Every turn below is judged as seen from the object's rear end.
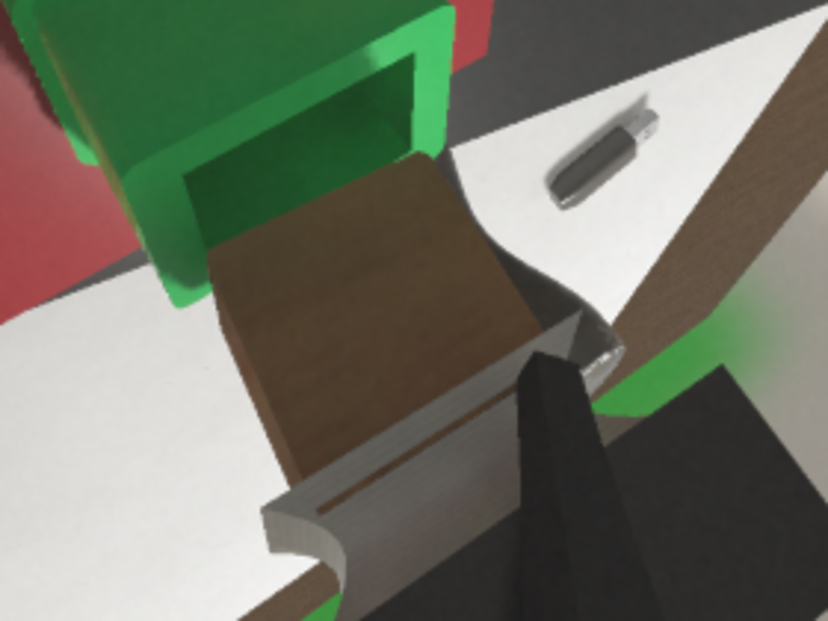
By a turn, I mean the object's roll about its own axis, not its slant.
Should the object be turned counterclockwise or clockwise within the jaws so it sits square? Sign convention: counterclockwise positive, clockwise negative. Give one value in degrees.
-25
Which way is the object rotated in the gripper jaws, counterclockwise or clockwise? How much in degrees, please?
Counterclockwise, 25 degrees
